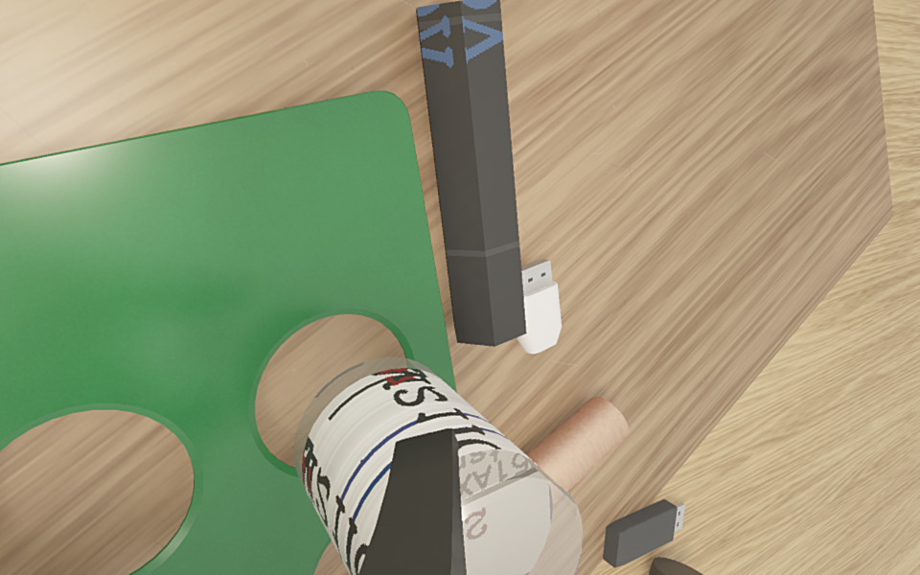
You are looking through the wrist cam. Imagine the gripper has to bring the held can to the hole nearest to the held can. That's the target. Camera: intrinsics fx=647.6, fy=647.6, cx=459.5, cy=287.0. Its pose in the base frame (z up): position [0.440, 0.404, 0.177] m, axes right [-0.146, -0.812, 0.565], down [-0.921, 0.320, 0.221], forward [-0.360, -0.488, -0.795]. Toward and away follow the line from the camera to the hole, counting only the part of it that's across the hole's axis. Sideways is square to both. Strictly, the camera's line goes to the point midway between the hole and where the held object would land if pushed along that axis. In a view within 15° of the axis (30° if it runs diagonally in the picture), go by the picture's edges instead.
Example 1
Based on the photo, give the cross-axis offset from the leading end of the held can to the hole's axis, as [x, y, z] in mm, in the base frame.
[2.2, -0.1, 0.0]
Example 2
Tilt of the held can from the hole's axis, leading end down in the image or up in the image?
up
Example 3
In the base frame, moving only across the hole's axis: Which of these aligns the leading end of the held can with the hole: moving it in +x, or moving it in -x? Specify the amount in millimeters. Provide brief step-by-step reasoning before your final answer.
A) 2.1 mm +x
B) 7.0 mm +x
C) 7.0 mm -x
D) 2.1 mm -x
Move down in the image ≈ -1.1 mm, along [-0.50, 0.87, 0.00]
Move away from the camera ≈ -1.8 mm, along [-0.87, -0.50, 0.00]
x: -1.1 × -0.5 + -1.8 × -0.87 = 2.1 mm
Answer: A
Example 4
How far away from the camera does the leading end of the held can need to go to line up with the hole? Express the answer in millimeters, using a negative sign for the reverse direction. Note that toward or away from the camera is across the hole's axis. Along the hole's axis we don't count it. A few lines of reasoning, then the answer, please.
Leading end at (373, 430), hole at (339, 395)
Gap along the axis ≈ 20.8 mm
Pushed straight in, it lands at (340, 402)
Its miss has a component of 5.4 px away from the camera
Scale that way ≈ 2.91 px/mm
Offset = 5.4 / 2.91 = 1.9 mm
Answer: -1.9
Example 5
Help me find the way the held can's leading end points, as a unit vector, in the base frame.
[0.05, -0.10, -0.99]
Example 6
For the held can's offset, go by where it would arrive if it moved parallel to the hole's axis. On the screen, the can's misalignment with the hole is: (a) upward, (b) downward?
(b) downward
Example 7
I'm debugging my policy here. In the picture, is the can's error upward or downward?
Downward
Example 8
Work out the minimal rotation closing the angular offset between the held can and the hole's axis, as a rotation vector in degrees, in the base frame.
[6, 3, 0]
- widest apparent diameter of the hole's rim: 171 px
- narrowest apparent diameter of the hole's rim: 139 px
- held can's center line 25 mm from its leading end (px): (414, 482)
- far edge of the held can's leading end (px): (416, 467)
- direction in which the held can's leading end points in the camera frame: [-0.49, -0.30, 0.82]
